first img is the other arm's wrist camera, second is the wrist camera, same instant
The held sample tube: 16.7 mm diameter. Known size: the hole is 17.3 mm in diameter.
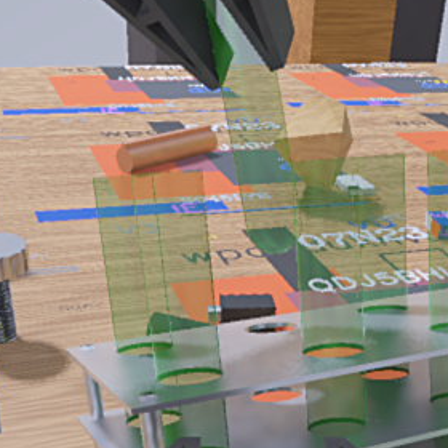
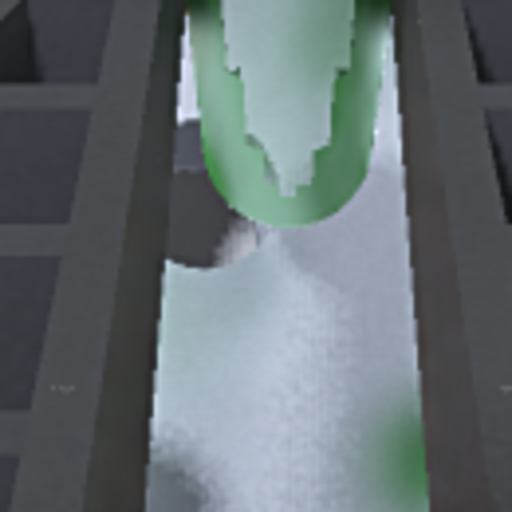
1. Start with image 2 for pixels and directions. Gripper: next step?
Swing the held sample tube's back end 7° right, pivoting on its tip. Shift the held sample tube 6.6 mm left and 2.8 mm up in the image. Then slide it straight in.
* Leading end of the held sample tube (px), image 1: (278, 253)
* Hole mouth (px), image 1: (270, 327)
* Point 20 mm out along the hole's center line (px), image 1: (266, 263)
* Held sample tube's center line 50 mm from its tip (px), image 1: (248, 76)
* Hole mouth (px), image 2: (203, 192)
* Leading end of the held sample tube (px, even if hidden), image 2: (288, 164)
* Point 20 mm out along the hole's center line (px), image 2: (220, 144)
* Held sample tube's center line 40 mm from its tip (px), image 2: (288, 38)
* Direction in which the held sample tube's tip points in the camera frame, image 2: [-0.01, 0.40, 0.92]
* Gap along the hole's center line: 23.6 mm
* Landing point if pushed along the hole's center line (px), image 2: (261, 218)
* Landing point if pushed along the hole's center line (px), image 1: (284, 330)
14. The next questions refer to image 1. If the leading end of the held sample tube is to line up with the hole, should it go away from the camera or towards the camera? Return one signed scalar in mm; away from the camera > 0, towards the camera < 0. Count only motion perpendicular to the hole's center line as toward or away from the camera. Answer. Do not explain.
5.8
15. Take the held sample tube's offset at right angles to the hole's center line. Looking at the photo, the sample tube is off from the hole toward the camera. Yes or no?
Yes
